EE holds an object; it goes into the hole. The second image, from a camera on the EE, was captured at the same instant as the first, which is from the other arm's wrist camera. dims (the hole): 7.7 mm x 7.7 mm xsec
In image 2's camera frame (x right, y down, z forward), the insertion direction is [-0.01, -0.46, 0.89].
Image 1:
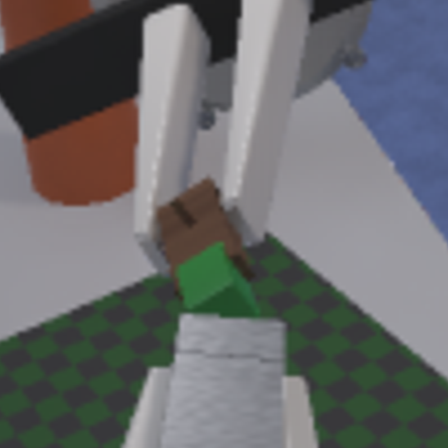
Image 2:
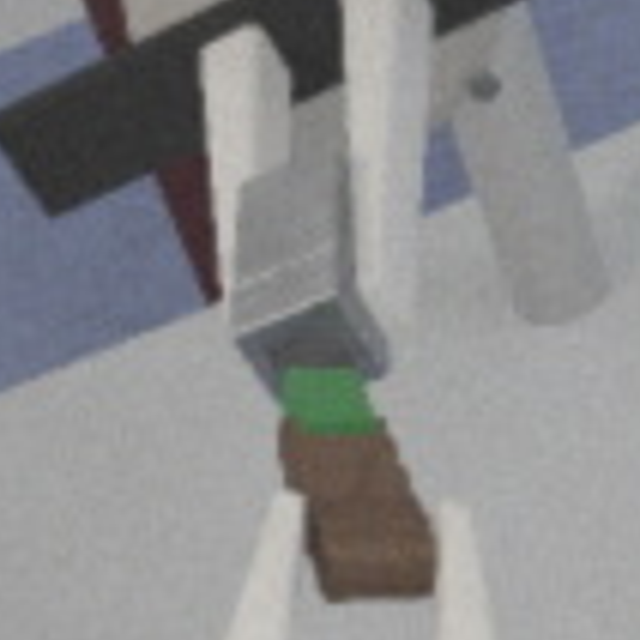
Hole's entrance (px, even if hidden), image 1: (230, 358)
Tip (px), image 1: (224, 314)
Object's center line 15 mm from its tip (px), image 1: (206, 254)
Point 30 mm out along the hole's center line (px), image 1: (240, 239)
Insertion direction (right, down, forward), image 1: [-0.05, 0.36, -0.93]
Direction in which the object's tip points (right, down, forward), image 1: [0.17, 0.37, -0.91]
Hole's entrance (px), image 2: (310, 357)
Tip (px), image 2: (316, 397)
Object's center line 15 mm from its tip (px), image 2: (347, 482)
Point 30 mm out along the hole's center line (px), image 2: (308, 558)
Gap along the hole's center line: 9 mm
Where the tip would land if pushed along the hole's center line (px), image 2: (316, 346)
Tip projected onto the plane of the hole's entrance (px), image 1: (220, 351)
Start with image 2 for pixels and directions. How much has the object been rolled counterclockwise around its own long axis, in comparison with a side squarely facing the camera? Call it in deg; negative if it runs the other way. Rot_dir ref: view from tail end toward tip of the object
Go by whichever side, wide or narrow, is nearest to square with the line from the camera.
-23
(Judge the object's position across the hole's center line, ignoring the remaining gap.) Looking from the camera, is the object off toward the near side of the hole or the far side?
Near side
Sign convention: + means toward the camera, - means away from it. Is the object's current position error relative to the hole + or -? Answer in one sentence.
The error is +.
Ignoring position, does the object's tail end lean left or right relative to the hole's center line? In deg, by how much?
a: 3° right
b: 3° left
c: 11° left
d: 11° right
d
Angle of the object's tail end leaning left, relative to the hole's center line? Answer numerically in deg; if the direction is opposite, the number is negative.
-11
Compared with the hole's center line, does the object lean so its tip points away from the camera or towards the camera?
Away
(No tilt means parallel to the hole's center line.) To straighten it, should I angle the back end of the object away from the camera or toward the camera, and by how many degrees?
Away from the camera, 7 degrees
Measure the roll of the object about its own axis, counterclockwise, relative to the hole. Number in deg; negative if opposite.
-35
